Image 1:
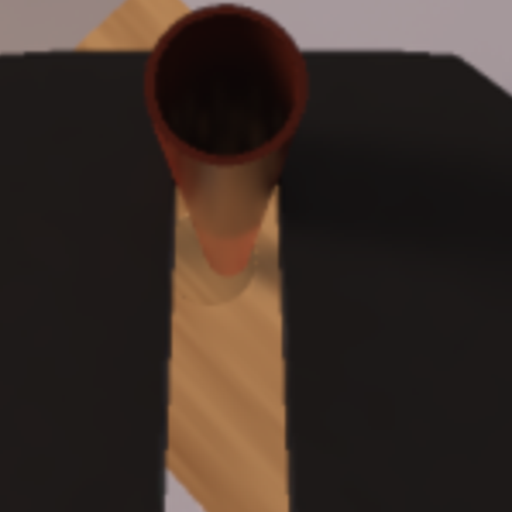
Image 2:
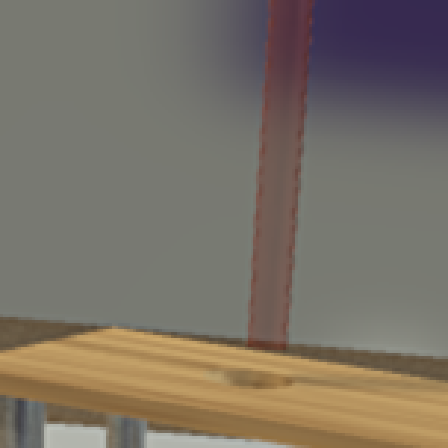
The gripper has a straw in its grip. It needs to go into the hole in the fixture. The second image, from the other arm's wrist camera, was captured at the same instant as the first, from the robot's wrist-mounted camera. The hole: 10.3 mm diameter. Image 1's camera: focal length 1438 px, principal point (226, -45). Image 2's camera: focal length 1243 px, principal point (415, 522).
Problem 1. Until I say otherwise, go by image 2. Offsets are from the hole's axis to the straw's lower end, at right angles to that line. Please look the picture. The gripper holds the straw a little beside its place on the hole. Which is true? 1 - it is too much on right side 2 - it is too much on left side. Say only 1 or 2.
1
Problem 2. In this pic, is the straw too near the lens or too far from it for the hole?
Too far
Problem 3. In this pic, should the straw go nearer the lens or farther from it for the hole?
Nearer
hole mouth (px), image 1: (209, 256)
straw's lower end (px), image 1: (227, 254)
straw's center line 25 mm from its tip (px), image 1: (227, 242)
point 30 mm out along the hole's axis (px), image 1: (205, 242)
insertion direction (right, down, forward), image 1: [0.00, 0.24, 0.97]
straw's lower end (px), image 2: (266, 346)
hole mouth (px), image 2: (248, 378)
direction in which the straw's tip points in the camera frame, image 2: [-0.11, 0.95, 0.29]
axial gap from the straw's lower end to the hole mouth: 4 mm
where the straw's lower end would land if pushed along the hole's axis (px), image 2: (264, 378)
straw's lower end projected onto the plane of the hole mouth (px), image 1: (227, 256)
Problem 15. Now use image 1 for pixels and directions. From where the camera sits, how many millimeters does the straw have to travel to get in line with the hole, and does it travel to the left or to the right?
2 mm, to the left
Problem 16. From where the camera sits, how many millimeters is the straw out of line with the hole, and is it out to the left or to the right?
2 mm, to the right
